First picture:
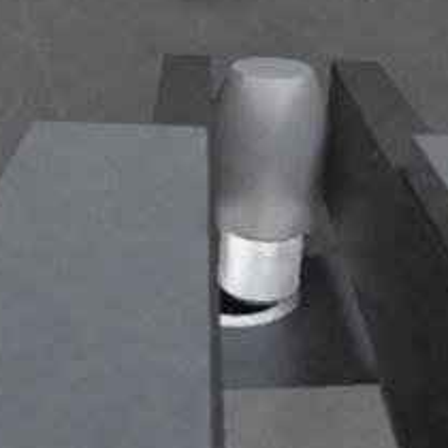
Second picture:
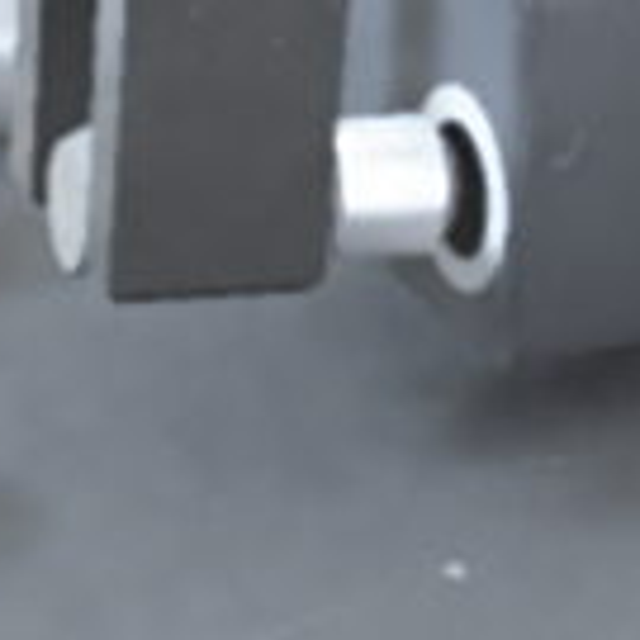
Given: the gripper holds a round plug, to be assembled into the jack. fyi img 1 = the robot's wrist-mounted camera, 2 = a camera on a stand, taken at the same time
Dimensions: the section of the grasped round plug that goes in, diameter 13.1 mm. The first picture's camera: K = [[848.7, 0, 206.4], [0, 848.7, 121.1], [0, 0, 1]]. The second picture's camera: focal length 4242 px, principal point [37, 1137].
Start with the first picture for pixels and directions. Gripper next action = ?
Tilt the round plug's back end 5° left and 3° farther from the camera, pivoting on its tip. Move the round plug 3.0 mm left and 0.5 mm closer to the camera. Then guide it straight in.
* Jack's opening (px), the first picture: [239, 296]
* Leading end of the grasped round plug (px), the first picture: [257, 290]
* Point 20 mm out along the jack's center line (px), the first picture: [234, 181]
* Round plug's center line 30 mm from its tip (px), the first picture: [269, 117]
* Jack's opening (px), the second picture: [459, 189]
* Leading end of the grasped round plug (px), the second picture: [439, 183]
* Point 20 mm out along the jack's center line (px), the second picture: [270, 219]
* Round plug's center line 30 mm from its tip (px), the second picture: [146, 201]
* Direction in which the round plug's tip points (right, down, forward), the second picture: [0.96, -0.11, 0.26]
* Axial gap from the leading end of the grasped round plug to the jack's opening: 0.7 mm
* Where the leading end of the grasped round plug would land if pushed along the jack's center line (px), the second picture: [445, 182]
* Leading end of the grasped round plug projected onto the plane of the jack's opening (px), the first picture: [257, 293]
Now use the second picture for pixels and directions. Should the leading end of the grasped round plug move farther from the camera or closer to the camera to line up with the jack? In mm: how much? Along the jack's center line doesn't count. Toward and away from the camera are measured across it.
Closer, 2.9 mm
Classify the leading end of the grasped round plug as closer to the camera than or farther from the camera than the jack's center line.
Farther
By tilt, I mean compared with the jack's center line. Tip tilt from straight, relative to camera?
4° toward the camera.
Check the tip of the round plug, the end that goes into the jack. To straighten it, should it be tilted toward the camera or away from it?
Away from it
